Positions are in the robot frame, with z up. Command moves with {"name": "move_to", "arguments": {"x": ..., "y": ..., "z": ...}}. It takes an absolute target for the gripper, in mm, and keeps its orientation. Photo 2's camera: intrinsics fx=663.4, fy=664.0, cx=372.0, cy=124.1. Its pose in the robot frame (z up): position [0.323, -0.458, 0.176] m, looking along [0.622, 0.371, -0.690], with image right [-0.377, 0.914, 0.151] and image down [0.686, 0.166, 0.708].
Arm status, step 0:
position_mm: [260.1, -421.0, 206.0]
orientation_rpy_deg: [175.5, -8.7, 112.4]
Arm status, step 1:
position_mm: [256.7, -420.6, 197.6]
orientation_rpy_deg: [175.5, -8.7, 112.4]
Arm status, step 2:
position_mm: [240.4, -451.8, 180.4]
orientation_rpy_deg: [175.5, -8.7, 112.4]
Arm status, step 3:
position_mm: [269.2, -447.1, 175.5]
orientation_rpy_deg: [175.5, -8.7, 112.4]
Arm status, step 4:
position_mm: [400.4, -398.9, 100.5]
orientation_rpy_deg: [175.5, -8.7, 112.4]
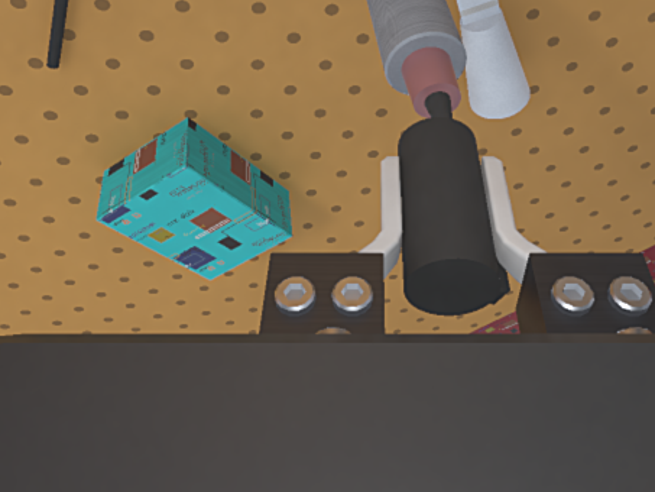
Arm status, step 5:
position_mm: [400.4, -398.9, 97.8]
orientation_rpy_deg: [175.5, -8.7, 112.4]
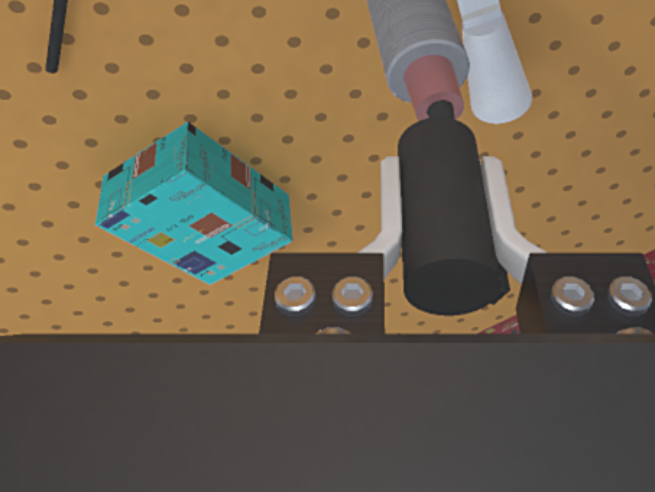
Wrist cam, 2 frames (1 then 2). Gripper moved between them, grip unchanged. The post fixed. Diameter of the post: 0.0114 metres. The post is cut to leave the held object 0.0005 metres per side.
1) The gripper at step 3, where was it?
[269.2, -447.1, 175.5]
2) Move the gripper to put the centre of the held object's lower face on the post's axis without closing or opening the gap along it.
{"name": "move_to", "arguments": {"x": 400.0, "y": -395.7, "z": 97.8}}
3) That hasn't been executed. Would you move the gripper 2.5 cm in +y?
{"name": "move_to", "arguments": {"x": 400.4, "y": -373.9, "z": 97.8}}
